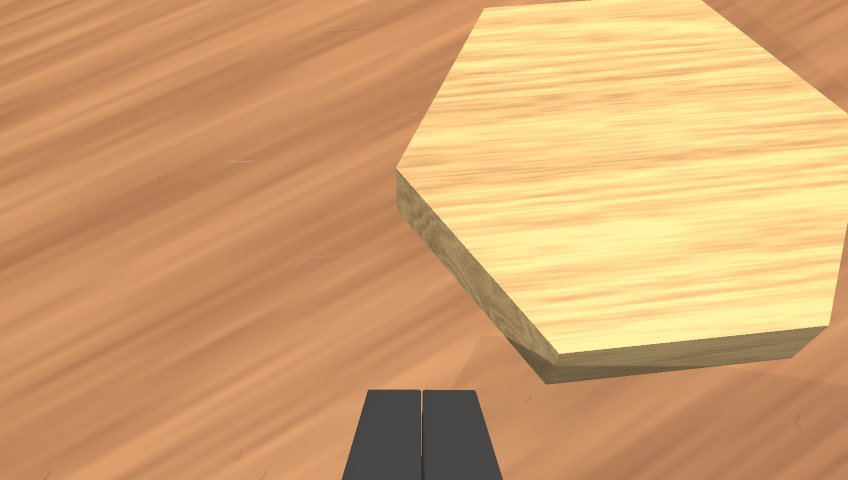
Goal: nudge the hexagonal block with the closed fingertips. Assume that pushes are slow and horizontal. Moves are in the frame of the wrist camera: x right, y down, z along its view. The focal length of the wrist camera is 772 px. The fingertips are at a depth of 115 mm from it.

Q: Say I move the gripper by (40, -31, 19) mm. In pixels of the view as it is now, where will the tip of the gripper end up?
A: (655, 249)

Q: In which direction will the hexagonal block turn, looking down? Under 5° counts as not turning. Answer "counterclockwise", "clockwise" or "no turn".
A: counterclockwise
